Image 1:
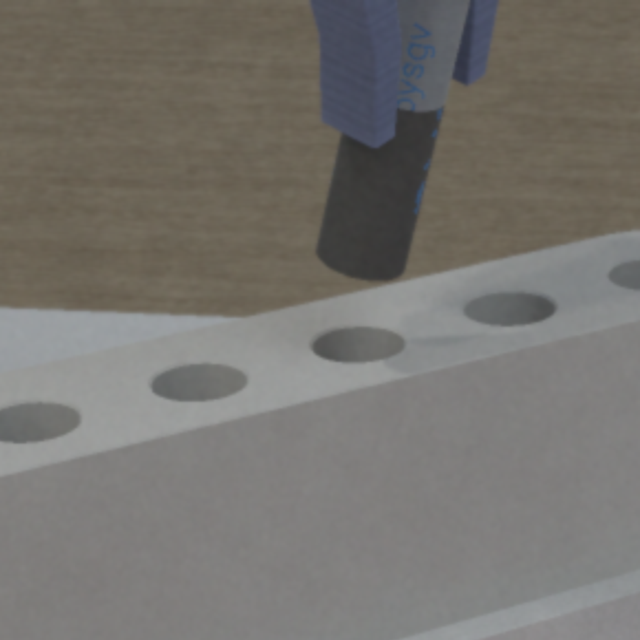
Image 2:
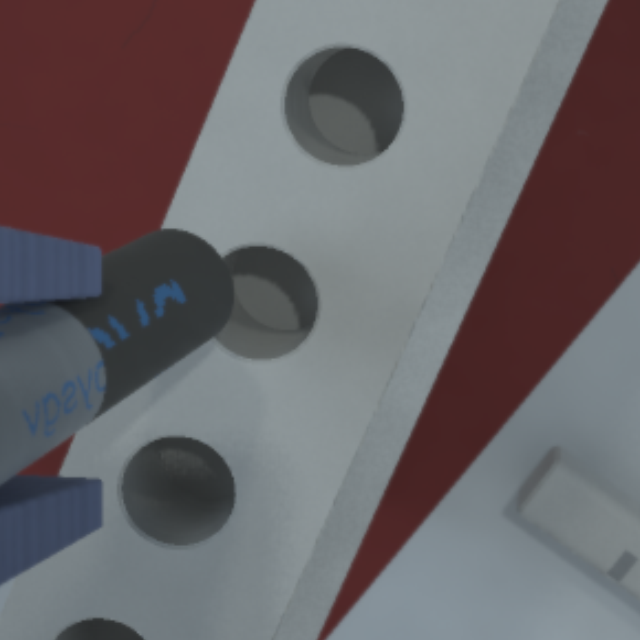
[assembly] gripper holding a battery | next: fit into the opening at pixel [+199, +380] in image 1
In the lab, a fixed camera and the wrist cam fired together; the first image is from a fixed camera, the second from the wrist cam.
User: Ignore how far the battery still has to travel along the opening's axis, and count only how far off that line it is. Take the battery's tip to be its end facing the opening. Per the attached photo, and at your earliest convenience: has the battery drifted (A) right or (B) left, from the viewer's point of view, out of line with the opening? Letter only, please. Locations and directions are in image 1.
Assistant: A

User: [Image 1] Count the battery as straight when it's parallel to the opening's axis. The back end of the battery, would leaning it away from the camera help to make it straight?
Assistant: Yes

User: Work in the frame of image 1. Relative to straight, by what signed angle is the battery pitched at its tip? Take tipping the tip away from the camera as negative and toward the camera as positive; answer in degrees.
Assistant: -4°

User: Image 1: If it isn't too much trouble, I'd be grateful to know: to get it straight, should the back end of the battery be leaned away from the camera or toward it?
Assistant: Away

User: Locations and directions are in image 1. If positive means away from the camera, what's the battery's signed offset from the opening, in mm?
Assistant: +3.3 mm

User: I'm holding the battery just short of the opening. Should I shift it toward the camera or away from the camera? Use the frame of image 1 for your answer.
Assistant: I should shift it toward the camera.

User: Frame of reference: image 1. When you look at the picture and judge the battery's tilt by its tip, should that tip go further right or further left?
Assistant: The tip should go further right.
